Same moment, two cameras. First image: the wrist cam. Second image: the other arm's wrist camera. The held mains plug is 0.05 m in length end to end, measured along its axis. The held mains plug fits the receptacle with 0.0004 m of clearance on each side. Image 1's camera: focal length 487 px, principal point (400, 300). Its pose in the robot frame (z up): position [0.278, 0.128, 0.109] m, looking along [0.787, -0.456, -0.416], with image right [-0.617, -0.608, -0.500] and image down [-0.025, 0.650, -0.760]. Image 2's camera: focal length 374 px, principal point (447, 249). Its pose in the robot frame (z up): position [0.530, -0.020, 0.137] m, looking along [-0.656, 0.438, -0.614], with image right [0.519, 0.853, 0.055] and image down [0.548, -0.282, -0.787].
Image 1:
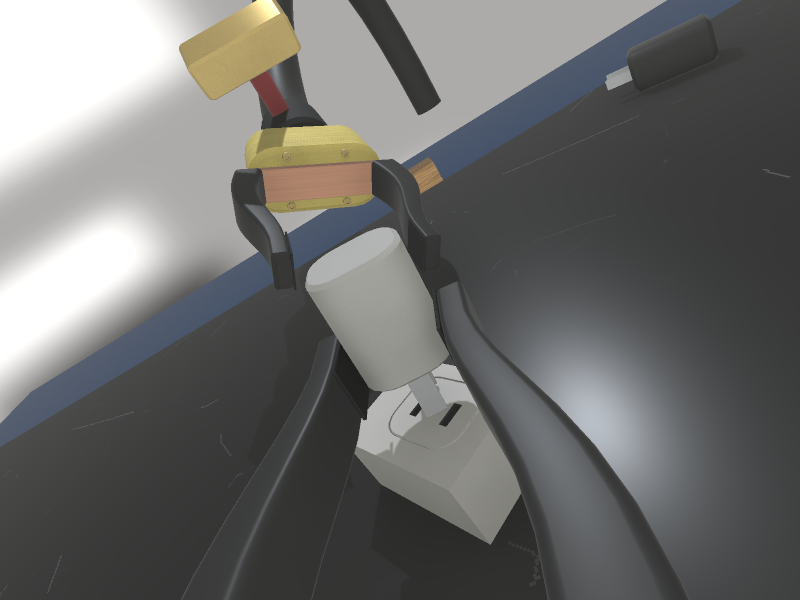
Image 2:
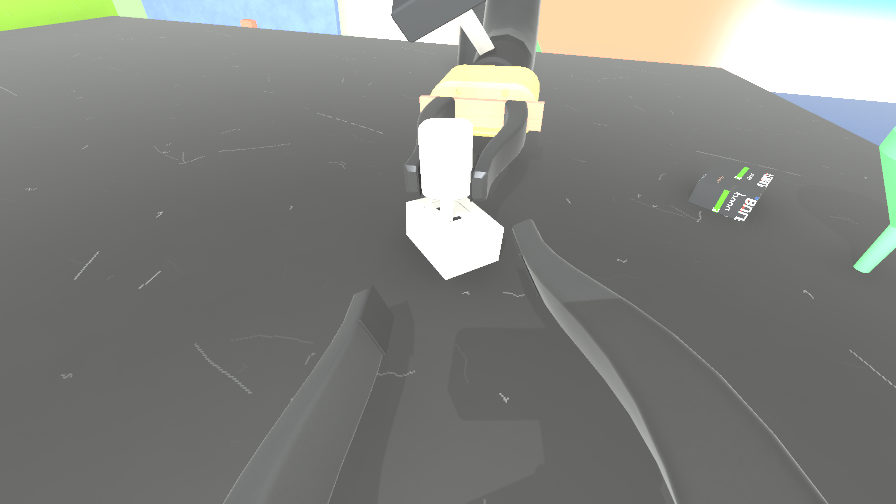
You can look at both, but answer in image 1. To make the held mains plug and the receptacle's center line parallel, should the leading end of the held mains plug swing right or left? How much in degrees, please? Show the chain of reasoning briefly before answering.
Leading end at (432, 399)
30 mm back along its center line: (385, 317)
If it were straight, that would be at (378, 322)
The difference has a component of 8.4 px right
At about 3.8 px/mm, that's 8.4 / 3.8 = 2.2 mm
Its top leans asin(2.2 / 30) = 4° that way, so its leading end points left
Answer: right, 4°

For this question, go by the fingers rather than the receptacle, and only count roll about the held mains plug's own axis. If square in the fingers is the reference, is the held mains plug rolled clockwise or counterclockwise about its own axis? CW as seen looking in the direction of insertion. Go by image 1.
counterclockwise

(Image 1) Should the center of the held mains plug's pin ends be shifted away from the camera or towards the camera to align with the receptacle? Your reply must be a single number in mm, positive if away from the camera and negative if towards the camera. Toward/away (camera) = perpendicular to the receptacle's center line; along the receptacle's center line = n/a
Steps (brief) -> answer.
Image 1: leading end at (432, 399), receptacle at (434, 409)
Image 2: leading end at (447, 214), receptacle at (449, 213)
Let g be the gap along the axis, d the offset away from image 1's camera, and s the offset to the right in image 1
s ≈ 1.2 mm
In image 1 it looks 2.8 mm out along the axis: 0.79 g + 0.61 d = 2.8
In image 2 it looks -0.8 mm out along the axis: 0.84 g - 0.53 d - 0.07 s = -0.8
Solving: g = 1.1 mm, d = 3.1 mm
Answer: -3.1

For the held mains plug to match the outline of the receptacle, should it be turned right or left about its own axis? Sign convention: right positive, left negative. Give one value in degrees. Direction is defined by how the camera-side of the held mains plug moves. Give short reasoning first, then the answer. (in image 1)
Across its leading end, its midline runs from (422, 404) to (442, 394)
Matched to the receptacle, that would run from (425, 406) to (439, 391)
So it's rolled about 34° left
Answer: 34
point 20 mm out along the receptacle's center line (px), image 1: (399, 360)
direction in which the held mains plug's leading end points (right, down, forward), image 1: [0.44, 0.80, 0.41]
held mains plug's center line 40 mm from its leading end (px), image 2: (446, 145)
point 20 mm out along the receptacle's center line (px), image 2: (451, 181)
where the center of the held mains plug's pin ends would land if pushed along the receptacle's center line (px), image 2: (447, 216)
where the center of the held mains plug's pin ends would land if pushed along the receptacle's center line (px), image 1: (434, 401)
